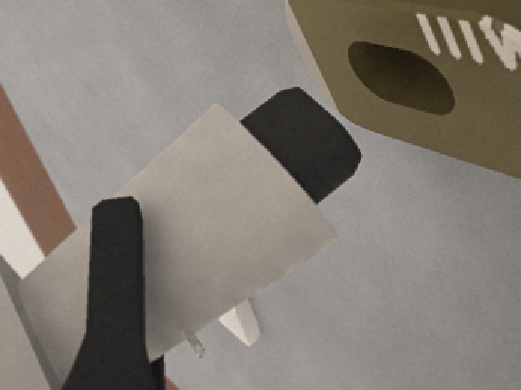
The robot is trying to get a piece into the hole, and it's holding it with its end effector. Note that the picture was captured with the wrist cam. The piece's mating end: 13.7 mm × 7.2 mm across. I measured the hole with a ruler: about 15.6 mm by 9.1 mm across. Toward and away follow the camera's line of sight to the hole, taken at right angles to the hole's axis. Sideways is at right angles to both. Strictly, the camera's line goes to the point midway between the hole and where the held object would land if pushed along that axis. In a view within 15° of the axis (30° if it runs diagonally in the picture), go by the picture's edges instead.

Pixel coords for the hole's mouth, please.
(398, 77)

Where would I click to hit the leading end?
(327, 121)

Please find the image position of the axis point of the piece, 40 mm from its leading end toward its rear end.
(39, 347)

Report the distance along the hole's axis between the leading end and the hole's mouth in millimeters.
10.2 mm

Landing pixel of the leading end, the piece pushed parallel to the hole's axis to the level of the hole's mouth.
(384, 69)

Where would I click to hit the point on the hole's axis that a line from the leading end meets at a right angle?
(340, 130)

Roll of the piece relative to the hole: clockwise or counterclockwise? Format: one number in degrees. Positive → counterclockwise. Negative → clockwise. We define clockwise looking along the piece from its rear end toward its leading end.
-14

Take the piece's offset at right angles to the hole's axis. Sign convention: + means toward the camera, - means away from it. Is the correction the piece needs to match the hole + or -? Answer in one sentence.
The correction is +.

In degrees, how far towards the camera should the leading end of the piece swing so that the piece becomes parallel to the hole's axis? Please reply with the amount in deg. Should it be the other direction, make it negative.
-14

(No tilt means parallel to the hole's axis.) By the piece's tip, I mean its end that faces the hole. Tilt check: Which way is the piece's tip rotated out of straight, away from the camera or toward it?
The tip is rotated 14° toward the camera.

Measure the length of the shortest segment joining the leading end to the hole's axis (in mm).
1.9 mm
